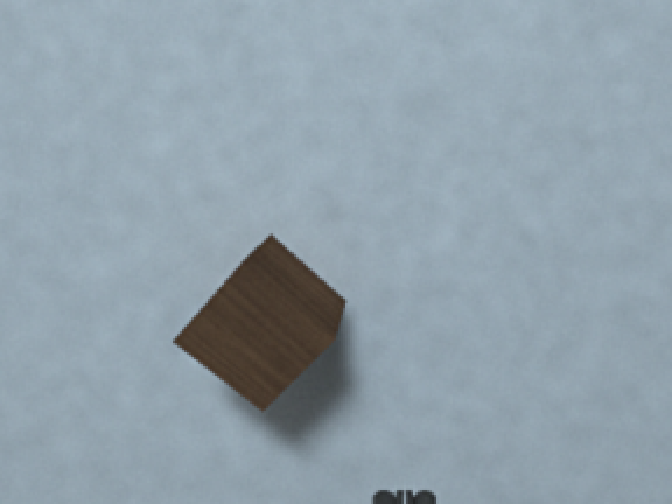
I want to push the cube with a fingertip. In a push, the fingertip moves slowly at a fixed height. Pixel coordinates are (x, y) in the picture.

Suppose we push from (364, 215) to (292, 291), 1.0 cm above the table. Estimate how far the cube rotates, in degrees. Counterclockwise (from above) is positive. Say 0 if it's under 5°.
0
